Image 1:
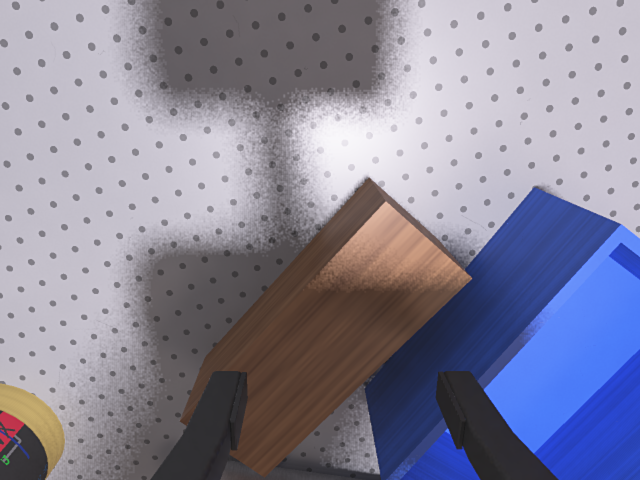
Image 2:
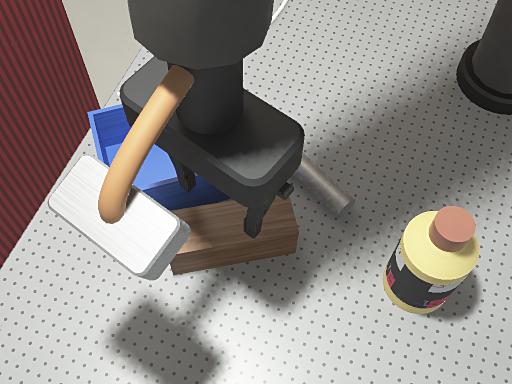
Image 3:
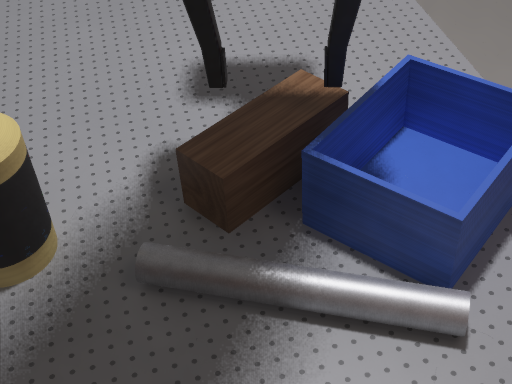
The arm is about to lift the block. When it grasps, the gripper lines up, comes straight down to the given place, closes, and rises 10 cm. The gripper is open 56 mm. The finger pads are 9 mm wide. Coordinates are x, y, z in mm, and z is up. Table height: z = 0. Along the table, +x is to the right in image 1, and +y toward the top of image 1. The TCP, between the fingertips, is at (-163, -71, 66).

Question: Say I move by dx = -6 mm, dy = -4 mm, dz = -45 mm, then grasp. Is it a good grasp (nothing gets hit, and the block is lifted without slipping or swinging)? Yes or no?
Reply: No
